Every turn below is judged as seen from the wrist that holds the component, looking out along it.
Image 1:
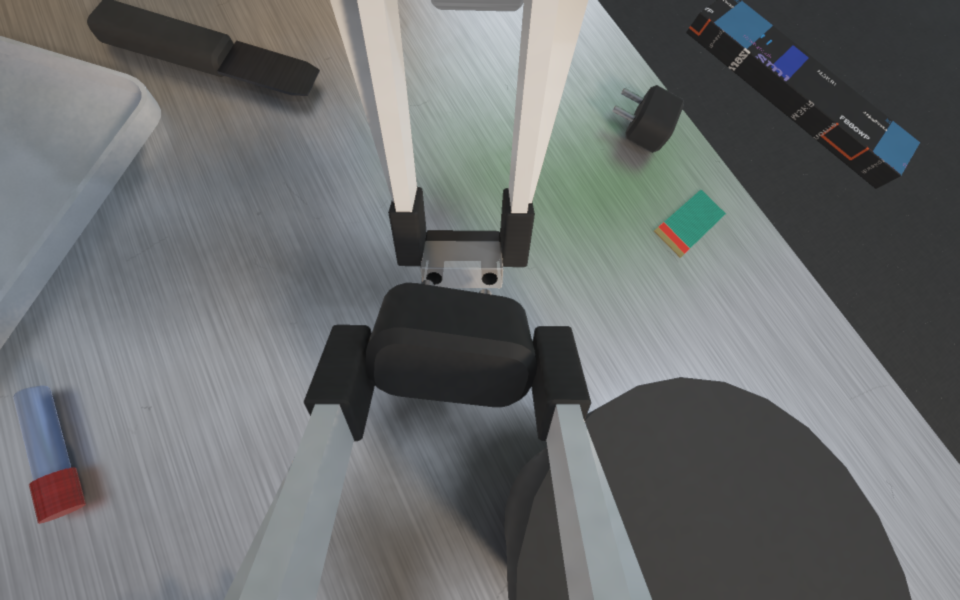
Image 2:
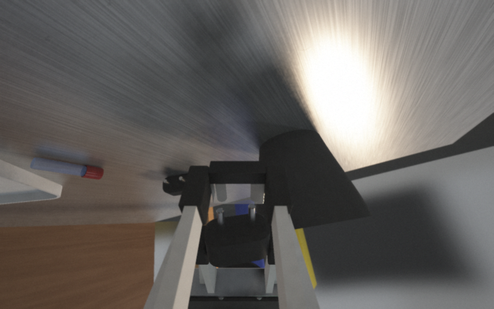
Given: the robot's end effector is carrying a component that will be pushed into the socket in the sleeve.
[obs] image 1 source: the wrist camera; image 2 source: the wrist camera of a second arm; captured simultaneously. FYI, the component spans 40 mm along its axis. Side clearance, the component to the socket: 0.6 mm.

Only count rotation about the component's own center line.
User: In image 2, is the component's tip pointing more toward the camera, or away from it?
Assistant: Toward

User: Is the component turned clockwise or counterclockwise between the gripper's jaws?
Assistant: Clockwise
